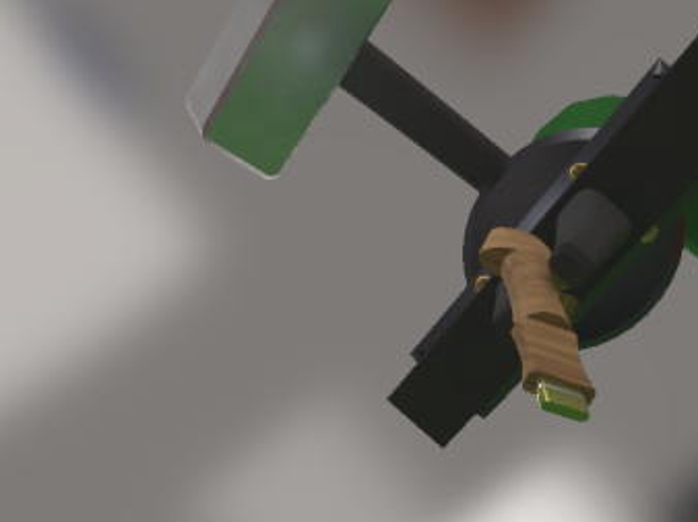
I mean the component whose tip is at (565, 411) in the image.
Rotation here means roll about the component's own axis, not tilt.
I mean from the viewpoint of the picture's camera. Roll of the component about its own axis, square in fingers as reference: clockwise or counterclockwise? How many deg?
Counterclockwise, 19°

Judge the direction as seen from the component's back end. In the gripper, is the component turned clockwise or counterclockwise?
Clockwise
